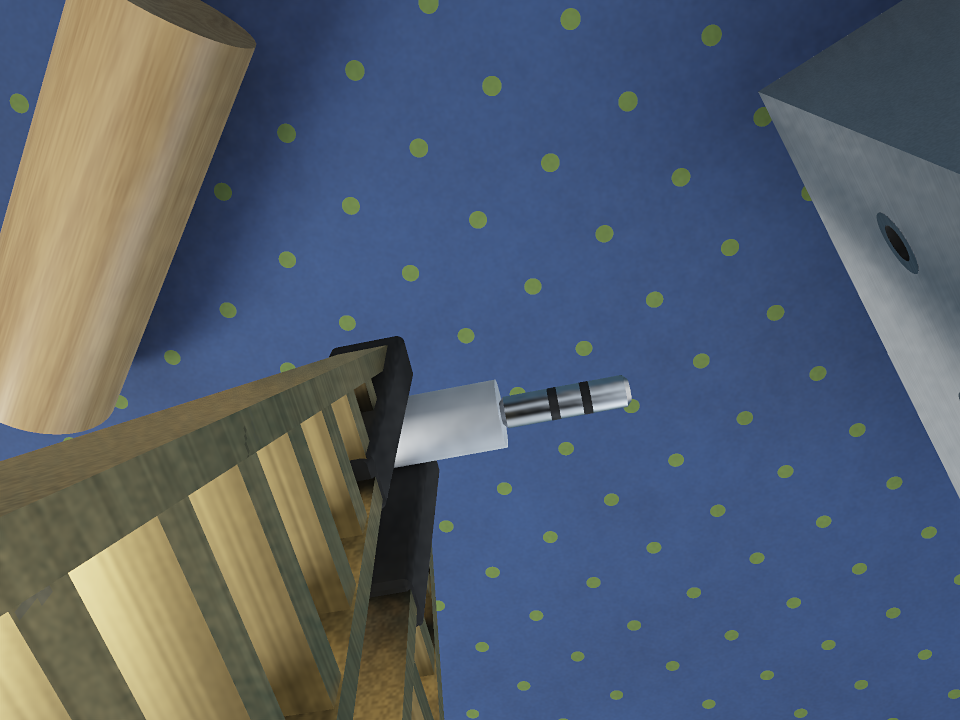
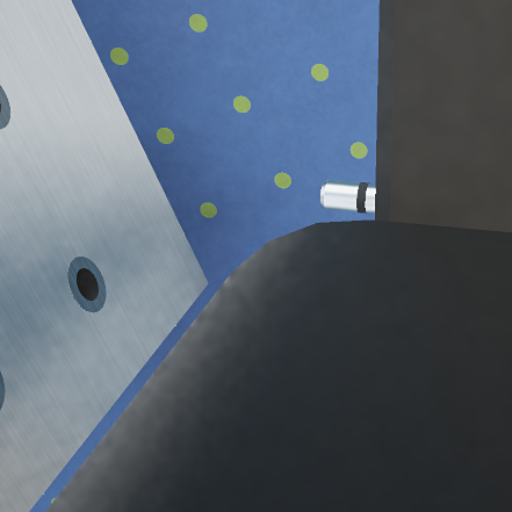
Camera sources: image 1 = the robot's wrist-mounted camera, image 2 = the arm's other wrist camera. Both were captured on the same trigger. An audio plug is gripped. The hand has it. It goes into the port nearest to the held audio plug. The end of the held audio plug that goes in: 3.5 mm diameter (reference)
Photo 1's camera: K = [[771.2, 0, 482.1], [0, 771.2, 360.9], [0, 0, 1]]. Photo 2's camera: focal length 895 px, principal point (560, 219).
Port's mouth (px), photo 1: (897, 243)
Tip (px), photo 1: (629, 389)
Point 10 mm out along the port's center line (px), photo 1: (797, 298)
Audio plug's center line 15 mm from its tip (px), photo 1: (492, 415)
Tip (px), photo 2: (323, 194)
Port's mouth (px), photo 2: (87, 284)
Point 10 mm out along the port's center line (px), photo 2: (167, 261)
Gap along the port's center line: 2.88 cm
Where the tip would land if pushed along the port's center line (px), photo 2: (92, 261)
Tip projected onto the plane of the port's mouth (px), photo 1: (889, 247)
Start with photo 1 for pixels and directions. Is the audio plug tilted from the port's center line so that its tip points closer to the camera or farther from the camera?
Farther
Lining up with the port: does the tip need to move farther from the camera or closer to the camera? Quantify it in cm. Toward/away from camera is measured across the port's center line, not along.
0.35 cm closer
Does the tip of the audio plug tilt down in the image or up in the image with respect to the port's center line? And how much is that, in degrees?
18.4° down
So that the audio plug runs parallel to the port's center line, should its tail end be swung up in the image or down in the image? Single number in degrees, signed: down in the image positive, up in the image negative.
18.4
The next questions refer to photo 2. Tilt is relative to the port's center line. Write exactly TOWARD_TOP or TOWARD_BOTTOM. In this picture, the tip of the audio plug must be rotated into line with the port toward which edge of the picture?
TOWARD_BOTTOM
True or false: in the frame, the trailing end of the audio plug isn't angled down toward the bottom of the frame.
False
